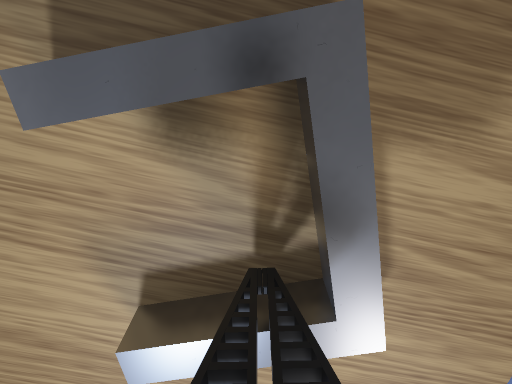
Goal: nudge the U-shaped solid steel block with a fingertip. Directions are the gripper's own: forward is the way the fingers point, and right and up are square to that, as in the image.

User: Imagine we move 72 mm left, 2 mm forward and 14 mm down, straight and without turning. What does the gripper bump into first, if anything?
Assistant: Nothing

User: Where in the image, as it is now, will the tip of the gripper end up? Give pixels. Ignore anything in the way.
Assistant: [123, 296]

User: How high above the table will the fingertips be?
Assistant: 8 mm

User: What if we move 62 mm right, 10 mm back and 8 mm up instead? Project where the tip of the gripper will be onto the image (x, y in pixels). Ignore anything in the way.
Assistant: [396, 266]
